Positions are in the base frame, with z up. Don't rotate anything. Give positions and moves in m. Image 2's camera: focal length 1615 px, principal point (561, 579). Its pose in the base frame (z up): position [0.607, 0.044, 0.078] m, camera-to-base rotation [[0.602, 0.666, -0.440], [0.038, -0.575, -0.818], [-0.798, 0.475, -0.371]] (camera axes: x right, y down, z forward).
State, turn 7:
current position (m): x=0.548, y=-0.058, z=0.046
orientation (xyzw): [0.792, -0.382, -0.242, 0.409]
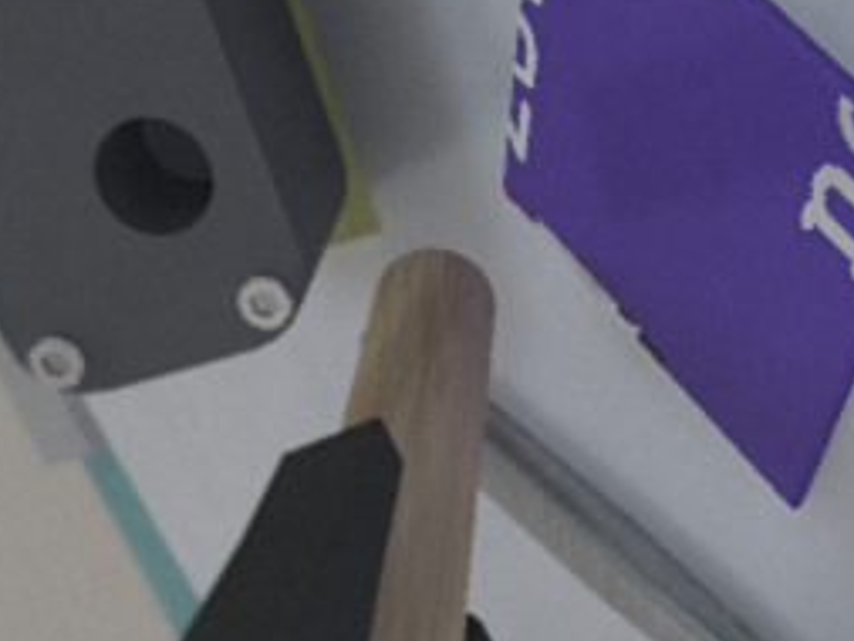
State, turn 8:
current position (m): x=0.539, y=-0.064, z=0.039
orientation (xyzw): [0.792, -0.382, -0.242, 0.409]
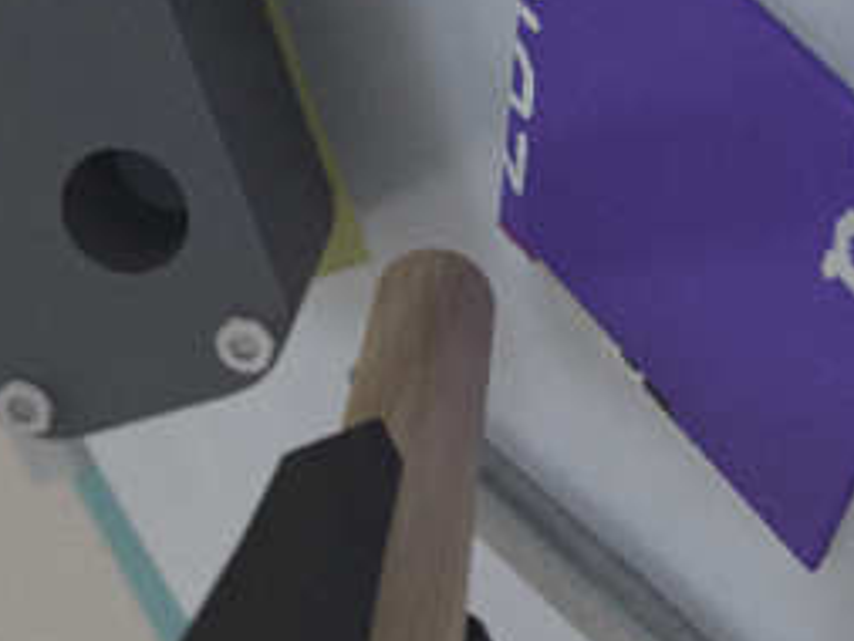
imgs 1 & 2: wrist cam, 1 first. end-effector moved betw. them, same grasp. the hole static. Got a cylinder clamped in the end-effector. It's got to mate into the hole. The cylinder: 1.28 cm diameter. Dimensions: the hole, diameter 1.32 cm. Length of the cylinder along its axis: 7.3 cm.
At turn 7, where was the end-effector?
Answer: x=0.548, y=-0.058, z=0.046
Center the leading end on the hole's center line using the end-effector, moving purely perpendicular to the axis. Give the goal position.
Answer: x=0.517, y=-0.057, z=0.062
